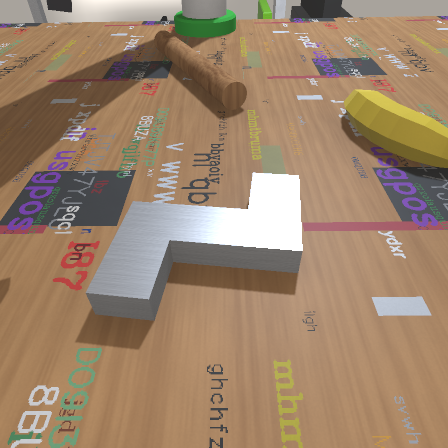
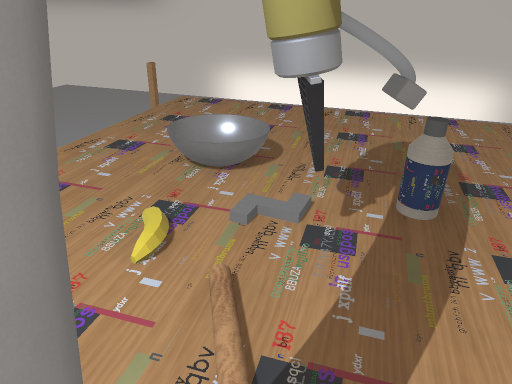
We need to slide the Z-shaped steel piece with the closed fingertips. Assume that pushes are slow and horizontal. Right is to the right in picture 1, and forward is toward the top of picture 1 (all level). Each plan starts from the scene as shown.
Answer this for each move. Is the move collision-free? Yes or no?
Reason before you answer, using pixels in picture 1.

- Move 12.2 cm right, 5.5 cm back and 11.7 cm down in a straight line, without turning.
Path of the gripper's tip: (60, 9) to (307, 262)
Height above the table: 10.0 cm to -1.7 cm
After 12.7 cm, a finger hits the Z-shaped steel piece at (253, 197).
Answer: No

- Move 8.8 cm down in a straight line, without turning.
Path of the gripper's tip: (60, 9) to (105, 169)
Height above the table: 10.0 cm to 1.2 cm
Nothing is in the way.
Answer: Yes
